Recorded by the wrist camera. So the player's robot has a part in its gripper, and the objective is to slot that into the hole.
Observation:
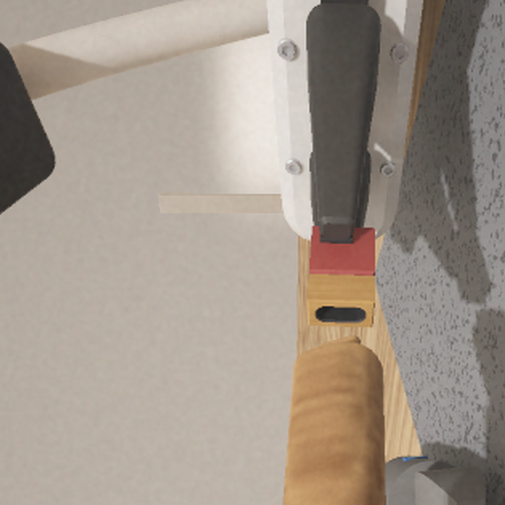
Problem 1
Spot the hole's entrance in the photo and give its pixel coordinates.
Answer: [340, 314]

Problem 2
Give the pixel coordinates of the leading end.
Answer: [339, 343]

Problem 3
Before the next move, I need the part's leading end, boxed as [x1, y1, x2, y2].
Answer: [319, 335, 359, 351]

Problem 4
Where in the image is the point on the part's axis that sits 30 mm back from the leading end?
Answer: [335, 467]

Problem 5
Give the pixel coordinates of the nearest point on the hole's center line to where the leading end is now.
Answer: [339, 350]

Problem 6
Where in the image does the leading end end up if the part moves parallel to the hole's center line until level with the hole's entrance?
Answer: [340, 308]

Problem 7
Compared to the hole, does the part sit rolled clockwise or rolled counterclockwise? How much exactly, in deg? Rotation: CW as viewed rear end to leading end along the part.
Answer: counterclockwise, 25°

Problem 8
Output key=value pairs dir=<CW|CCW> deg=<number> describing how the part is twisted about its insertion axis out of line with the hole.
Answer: dir=CCW deg=25

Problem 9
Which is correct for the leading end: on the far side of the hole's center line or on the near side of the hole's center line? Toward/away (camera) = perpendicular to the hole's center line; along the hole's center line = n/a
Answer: near side

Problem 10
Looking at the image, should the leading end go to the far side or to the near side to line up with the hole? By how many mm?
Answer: far side, 2.1 mm

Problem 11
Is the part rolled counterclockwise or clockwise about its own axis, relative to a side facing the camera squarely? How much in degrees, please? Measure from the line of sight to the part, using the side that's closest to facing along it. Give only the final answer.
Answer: counterclockwise, 25°

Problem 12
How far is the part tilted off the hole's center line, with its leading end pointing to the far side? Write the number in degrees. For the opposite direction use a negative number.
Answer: 1

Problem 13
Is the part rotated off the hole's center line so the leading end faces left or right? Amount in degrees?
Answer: 0°
